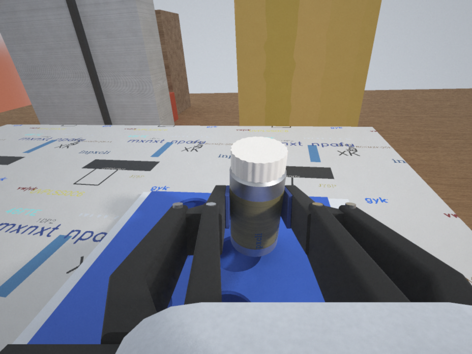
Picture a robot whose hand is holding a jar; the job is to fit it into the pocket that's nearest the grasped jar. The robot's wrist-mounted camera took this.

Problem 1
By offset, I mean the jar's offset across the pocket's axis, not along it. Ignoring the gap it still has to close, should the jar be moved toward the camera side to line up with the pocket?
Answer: Yes
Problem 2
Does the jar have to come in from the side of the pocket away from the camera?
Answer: Yes
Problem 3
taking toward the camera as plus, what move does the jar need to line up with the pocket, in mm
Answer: +3.8 mm
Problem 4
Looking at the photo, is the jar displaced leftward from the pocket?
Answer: No
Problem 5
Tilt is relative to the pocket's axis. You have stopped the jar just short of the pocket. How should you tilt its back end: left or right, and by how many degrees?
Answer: Left, 3°
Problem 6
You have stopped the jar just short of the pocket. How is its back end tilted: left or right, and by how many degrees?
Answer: Right, 3°
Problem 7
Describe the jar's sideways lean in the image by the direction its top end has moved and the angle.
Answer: Right, 3°
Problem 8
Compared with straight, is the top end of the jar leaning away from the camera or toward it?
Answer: Toward
